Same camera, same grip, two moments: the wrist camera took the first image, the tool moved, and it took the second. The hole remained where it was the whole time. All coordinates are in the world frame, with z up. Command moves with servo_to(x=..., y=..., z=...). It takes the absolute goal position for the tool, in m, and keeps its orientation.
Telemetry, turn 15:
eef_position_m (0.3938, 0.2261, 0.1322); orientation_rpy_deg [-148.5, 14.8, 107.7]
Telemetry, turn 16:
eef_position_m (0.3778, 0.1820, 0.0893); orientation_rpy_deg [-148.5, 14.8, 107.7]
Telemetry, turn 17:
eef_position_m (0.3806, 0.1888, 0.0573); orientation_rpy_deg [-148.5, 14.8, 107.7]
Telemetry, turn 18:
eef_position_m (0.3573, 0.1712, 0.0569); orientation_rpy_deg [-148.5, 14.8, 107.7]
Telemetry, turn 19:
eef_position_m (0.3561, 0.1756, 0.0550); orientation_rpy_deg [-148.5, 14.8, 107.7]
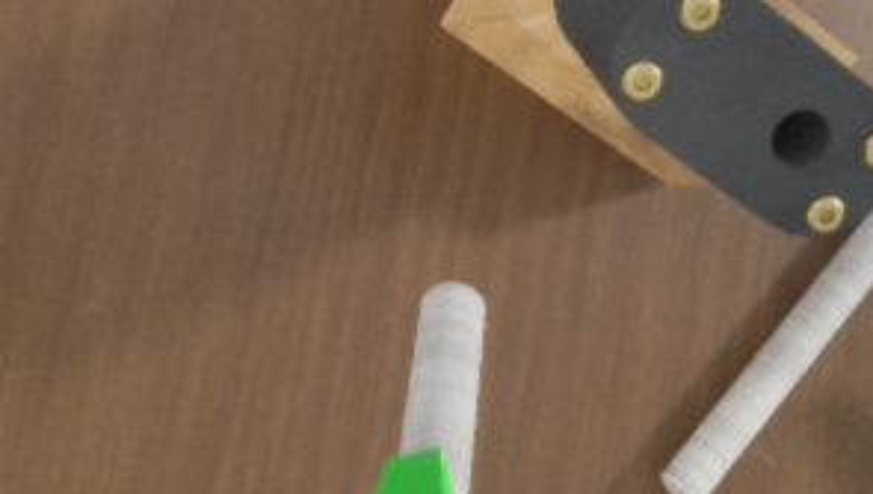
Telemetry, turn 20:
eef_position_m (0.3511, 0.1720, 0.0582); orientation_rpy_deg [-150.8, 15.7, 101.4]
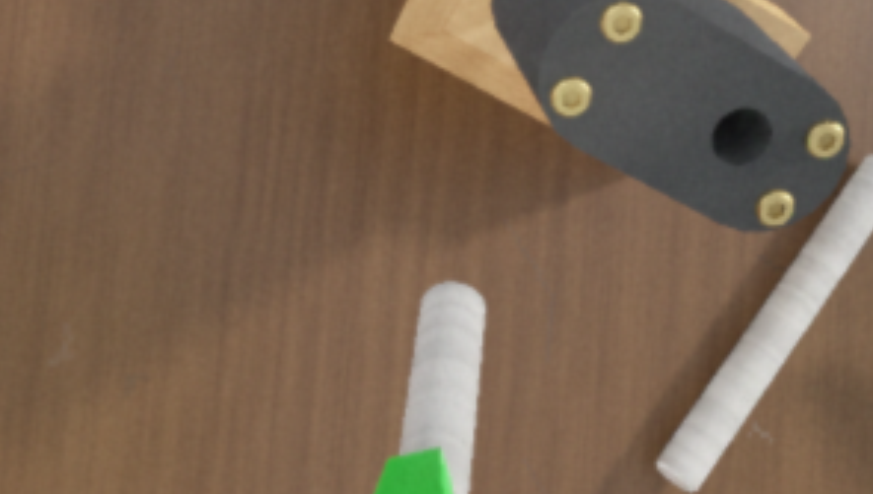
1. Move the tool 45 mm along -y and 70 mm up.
servo_to(x=0.3511, y=0.1270, z=0.1282)
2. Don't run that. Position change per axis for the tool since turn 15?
(-0.0427, -0.0541, -0.0740)
